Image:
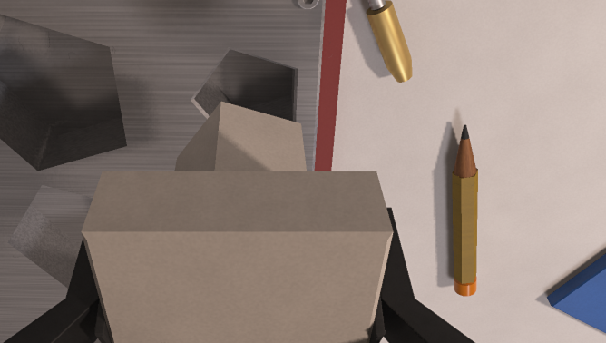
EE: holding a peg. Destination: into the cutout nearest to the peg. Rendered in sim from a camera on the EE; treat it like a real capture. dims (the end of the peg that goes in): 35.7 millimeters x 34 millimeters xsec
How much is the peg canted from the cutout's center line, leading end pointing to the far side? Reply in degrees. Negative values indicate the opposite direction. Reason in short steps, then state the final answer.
If it were straight, the peg would be seen about 33° from end-on
It's seen about 36° from end-on
Its rear end leans 36 - 33 = 3° to the far side, so its leading end points to the near side
Final answer: -3
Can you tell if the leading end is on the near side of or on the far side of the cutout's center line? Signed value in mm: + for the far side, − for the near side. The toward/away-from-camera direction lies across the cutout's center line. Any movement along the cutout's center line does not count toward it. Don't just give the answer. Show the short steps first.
Leading end at (244, 155), cutout at (248, 100)
Gap along the axis ≈ 41.8 mm
Pushed straight in, it lands at (250, 87)
Its miss has a component of 13.5 px to the near side
Scale that way ≈ 2.64 px/mm
Offset = 13.5 / 2.64 = 5.1 mm
Final answer: -5.1
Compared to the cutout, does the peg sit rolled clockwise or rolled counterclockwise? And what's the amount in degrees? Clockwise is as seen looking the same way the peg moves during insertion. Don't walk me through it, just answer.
Clockwise, 1°
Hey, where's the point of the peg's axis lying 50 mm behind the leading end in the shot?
(240, 293)
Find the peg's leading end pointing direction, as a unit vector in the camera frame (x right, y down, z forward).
[0.00, -0.64, 0.77]
